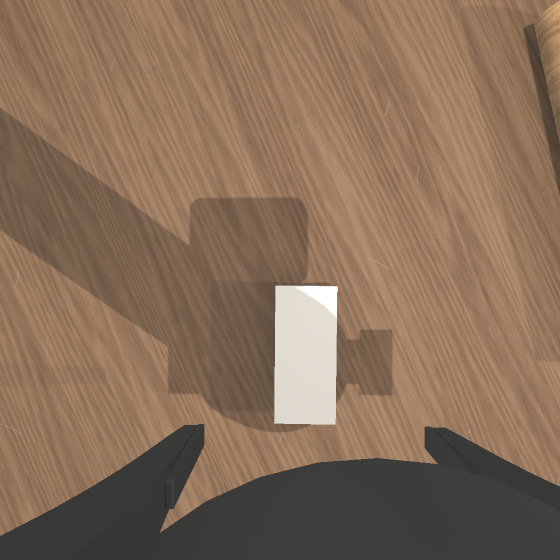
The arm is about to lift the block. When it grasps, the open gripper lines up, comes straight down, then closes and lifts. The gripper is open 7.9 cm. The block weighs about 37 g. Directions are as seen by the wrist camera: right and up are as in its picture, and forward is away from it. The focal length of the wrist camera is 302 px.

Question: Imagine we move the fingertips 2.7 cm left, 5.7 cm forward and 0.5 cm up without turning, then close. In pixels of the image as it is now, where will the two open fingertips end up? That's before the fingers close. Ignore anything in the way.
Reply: (180, 372) and (324, 373)

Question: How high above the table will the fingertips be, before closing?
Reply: 1.1 cm

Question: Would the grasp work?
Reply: No.
